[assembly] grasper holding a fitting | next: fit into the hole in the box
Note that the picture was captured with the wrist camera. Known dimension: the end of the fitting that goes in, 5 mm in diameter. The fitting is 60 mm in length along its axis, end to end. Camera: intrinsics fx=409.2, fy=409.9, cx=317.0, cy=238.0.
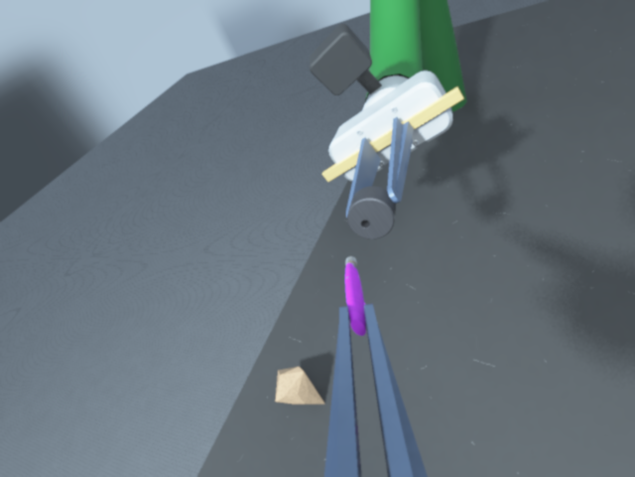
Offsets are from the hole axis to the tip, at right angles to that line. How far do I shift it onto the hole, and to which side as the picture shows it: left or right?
3 mm to the right

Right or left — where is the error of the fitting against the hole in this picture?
Left

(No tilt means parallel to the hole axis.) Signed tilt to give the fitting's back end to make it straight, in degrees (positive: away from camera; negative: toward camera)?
+17°

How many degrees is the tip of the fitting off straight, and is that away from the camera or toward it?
17°, away from the camera

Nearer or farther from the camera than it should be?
nearer

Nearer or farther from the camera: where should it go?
farther

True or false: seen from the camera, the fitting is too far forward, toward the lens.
True

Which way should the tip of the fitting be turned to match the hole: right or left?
Right
